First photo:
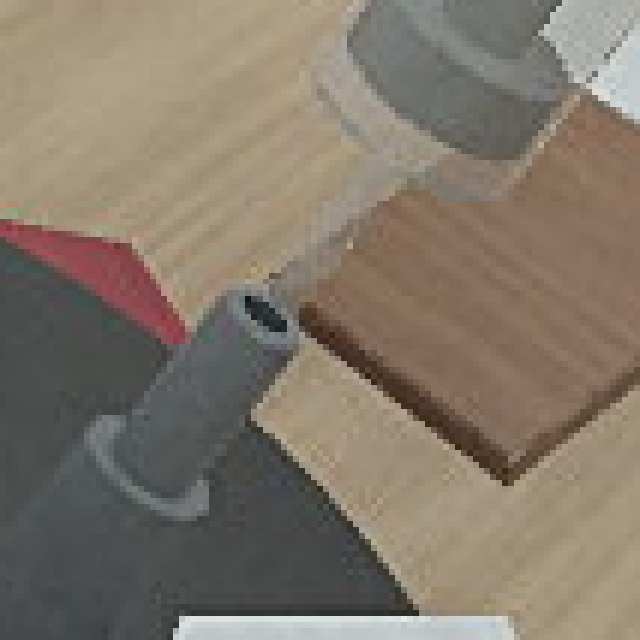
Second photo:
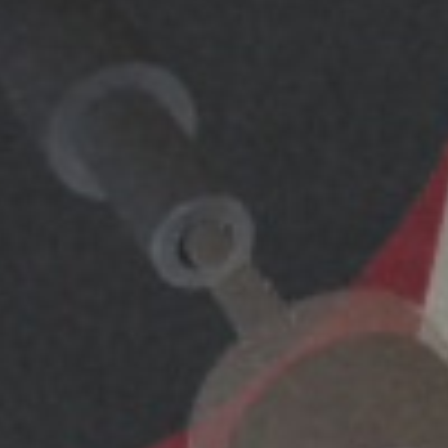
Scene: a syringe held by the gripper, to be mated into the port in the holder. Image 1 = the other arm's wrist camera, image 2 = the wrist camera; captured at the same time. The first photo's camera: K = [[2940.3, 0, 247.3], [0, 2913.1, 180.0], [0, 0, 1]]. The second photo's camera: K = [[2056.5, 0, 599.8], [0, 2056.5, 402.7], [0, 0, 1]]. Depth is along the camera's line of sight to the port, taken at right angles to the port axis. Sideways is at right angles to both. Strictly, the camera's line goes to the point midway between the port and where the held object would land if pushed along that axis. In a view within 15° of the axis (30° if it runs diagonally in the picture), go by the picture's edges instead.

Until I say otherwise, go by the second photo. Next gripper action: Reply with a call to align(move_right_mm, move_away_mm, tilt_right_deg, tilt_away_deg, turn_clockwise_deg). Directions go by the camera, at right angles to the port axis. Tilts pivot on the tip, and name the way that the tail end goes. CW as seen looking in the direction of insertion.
align(-0.3, 1.3, 1, -4, 0)
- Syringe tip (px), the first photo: (280, 303)
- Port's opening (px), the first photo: (265, 315)
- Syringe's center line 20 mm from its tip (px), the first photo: (421, 110)
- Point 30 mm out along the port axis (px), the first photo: (494, 19)
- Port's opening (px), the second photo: (205, 245)
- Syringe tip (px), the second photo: (205, 238)
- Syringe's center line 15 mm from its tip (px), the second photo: (296, 368)
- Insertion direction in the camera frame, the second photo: [-0.50, -0.56, 0.66]
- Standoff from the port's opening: 1.0 mm
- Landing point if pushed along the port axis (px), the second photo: (200, 231)
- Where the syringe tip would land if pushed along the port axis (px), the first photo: (273, 312)
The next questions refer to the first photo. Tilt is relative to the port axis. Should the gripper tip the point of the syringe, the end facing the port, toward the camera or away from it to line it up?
Toward the camera
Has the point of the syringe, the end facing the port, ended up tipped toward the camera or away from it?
Away from it
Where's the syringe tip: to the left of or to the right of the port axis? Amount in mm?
0.3 mm right
